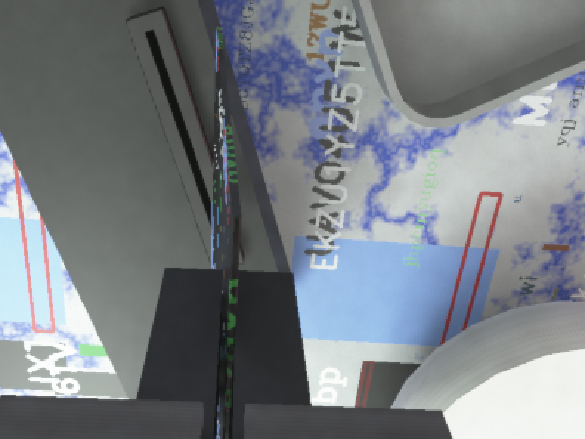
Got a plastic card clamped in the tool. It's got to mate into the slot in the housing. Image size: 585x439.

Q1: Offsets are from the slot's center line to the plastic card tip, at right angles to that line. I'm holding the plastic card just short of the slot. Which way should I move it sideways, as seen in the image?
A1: Left.
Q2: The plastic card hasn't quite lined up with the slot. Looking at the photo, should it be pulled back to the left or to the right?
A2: It should be pulled back to the left.
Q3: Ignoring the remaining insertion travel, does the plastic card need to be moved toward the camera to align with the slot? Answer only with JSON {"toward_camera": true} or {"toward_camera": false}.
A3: {"toward_camera": false}
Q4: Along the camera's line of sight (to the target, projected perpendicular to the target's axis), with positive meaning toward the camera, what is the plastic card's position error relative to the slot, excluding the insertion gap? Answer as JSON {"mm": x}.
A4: {"mm": 4}
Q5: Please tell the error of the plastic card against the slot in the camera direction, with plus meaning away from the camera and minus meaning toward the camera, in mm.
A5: -4 mm
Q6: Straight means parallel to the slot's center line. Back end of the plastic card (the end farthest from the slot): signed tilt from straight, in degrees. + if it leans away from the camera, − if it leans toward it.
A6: 4°
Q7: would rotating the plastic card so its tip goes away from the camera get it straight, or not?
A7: yes
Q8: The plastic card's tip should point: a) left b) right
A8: b
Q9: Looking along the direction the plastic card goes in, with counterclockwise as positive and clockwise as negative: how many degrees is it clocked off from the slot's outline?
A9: -19°
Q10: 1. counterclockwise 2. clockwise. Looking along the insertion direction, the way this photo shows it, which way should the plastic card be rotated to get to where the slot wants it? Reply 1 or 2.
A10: 1
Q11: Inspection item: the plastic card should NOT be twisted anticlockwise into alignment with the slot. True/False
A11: False
